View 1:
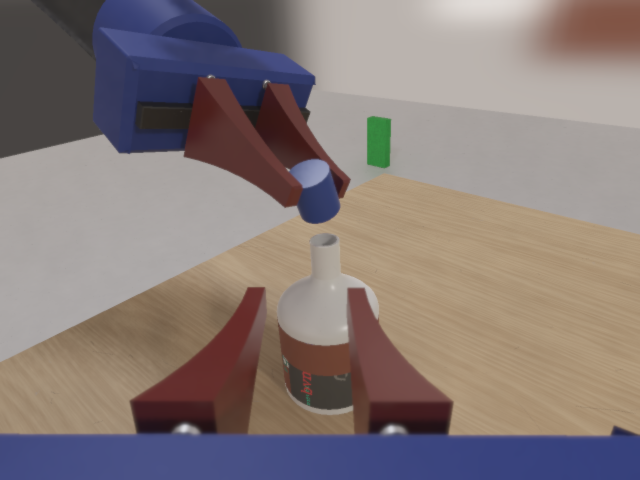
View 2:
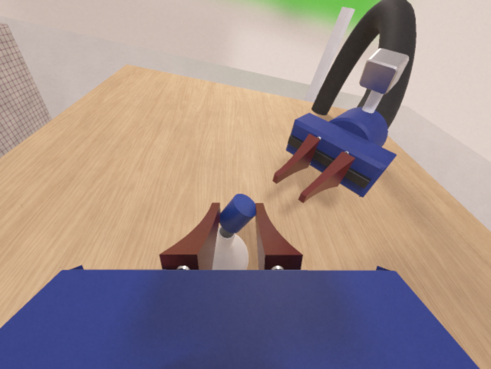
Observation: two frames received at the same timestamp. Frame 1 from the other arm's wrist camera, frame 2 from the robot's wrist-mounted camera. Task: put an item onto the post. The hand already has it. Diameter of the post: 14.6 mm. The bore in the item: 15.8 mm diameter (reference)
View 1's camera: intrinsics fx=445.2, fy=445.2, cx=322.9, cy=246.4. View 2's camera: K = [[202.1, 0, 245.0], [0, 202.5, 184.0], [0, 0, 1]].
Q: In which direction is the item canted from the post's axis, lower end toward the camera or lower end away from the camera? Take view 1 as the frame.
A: Away
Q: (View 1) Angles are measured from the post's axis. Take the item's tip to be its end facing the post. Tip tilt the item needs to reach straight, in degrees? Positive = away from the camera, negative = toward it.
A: -16°
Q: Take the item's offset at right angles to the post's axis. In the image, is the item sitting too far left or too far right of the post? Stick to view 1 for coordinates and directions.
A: Left
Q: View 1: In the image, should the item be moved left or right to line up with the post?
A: Right
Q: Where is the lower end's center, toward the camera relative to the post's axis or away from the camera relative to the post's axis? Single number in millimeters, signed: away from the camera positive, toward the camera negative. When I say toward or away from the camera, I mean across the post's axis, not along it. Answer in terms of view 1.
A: 1
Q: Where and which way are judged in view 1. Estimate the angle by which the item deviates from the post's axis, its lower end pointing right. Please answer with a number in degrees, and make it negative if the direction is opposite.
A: 13
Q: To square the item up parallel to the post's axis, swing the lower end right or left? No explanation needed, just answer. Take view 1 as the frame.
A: Left
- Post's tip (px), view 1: (324, 239)
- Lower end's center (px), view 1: (320, 209)
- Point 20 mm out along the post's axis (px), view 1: (322, 201)
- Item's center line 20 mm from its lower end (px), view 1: (308, 176)
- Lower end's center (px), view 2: (229, 221)
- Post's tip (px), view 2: (226, 231)
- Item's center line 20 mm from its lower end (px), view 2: (244, 206)
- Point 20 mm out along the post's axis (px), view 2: (230, 216)
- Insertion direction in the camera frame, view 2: [-0.21, 0.71, 0.67]
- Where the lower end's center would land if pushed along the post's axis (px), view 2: (226, 233)
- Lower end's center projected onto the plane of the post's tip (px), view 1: (321, 238)
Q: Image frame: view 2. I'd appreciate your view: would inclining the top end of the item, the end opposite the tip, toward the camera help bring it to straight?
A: Yes
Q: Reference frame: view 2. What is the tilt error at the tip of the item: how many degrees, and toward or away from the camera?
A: 6° toward the camera
